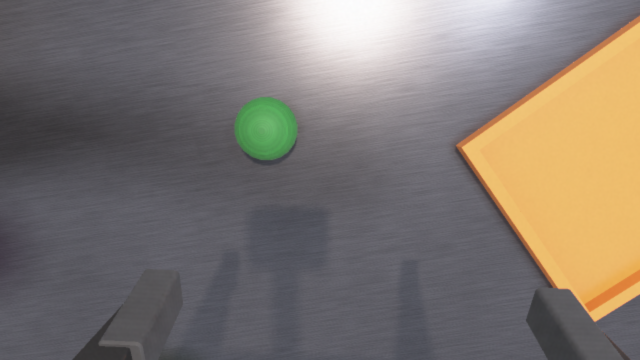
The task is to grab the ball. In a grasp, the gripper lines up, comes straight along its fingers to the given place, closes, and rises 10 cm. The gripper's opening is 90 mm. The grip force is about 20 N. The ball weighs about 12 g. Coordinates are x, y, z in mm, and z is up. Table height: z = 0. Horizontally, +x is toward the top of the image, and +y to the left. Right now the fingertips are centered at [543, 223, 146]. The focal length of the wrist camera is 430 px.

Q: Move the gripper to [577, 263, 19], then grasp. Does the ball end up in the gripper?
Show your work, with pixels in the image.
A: Open fingertips: [181, 126] and [349, 134]
Their height above the table: 19 mm
Way in: clear.
The fingers overlap it by 15 mm from their tips.
Width at the pads: 32 mm
Once gripped, the pads press on it about 10° from head-on.
Weight: about 12 g
Center of mass: [266, 128]
The pads can hold that.
Answer: Yes.
